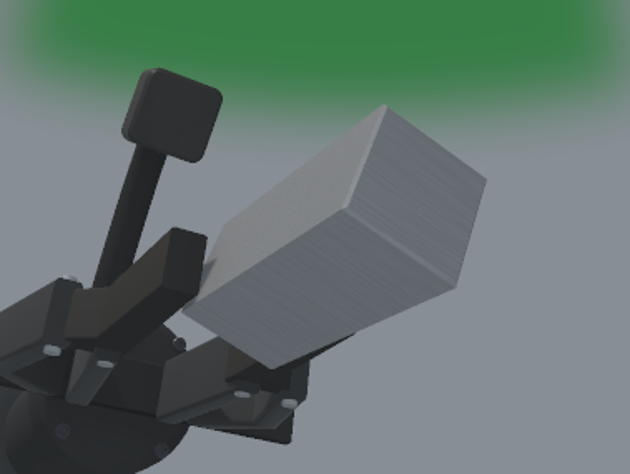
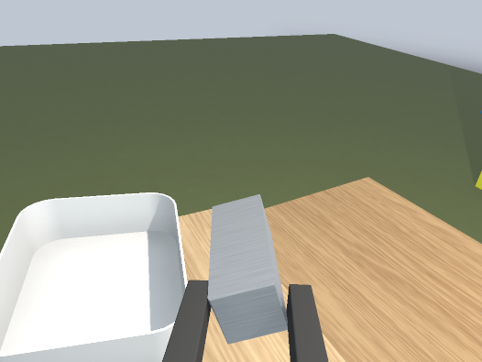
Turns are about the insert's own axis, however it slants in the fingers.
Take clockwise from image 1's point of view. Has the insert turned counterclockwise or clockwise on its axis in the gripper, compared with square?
Clockwise
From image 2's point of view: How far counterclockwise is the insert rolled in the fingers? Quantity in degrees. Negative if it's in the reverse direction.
17
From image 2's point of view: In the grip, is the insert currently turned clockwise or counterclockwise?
Counterclockwise
